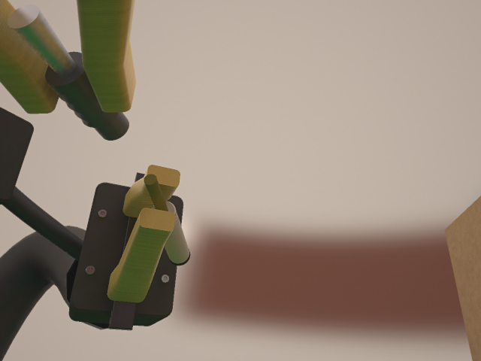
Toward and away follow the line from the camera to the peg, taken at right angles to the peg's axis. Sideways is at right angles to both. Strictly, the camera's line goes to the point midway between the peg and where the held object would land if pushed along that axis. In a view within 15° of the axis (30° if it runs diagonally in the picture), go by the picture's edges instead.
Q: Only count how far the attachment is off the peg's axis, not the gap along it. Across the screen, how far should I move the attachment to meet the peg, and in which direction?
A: 4.7 mm to the right
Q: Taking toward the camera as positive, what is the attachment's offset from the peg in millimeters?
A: -4.6 mm
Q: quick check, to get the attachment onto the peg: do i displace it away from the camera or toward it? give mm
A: toward the camera, 4.6 mm
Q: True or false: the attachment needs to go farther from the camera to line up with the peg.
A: False
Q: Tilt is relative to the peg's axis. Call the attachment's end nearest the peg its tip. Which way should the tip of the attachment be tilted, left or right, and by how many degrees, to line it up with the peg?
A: Left, 11 degrees
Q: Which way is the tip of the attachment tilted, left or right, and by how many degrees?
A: Right, 11 degrees
